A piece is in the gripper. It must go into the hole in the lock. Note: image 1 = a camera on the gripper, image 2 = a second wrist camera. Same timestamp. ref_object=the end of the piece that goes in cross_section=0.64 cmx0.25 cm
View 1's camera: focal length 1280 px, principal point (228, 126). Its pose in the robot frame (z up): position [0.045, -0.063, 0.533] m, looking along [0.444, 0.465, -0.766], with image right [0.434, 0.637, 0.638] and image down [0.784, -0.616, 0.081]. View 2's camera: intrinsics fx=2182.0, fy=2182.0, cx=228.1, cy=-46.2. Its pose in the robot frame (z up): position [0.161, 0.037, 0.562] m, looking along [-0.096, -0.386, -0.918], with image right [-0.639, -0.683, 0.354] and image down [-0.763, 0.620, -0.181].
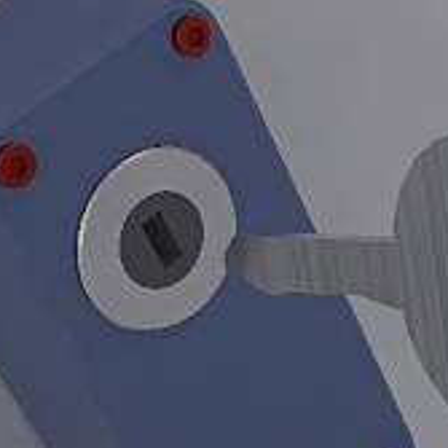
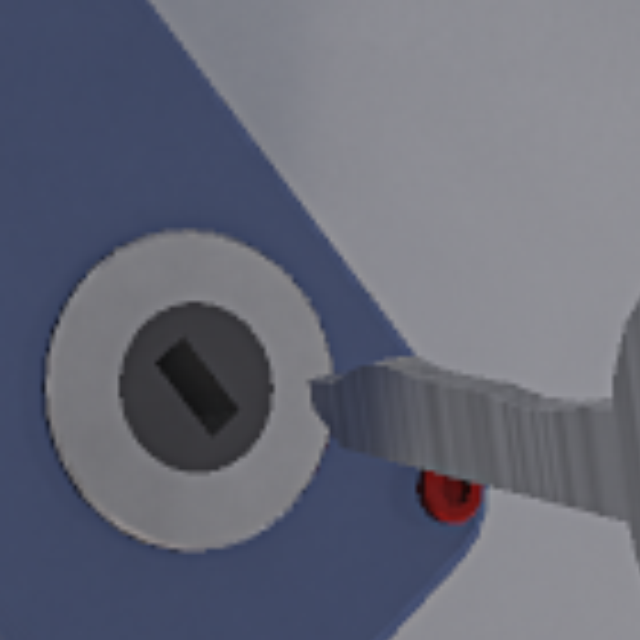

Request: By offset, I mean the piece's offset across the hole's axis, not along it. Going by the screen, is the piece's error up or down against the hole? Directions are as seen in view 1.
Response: The error is up on the screen.

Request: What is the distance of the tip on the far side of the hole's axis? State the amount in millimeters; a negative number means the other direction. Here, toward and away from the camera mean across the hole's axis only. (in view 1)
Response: -2

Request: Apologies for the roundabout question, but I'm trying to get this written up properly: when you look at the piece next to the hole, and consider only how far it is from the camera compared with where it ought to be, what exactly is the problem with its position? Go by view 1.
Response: It's too close to the camera

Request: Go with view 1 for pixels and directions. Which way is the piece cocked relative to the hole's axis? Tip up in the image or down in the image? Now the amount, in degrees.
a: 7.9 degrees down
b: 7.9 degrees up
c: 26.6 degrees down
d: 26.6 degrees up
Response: a

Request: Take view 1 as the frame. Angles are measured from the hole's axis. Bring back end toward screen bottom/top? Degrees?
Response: Toward screen bottom, 7.9°

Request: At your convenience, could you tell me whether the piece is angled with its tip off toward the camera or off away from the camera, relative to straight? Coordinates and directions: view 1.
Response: Away

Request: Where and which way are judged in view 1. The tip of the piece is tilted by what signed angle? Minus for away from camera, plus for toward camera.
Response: -8.5°

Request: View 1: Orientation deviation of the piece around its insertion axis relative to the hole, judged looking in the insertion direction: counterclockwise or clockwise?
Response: clockwise

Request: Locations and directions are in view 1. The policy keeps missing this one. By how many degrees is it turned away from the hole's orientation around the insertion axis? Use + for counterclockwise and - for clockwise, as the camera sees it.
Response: -26.9°
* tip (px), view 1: (233, 260)
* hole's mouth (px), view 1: (162, 240)
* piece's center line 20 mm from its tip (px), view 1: (337, 268)
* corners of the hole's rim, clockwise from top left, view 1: (141, 225), (159, 210), (182, 254), (164, 269)
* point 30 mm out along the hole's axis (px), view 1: (315, 297)
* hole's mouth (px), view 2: (197, 386)
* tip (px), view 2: (325, 390)
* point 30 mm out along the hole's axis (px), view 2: (392, 360)
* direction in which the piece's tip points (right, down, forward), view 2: [-0.51, 0.05, 0.86]
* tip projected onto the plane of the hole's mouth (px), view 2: (219, 402)
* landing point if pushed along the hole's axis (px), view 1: (151, 230)
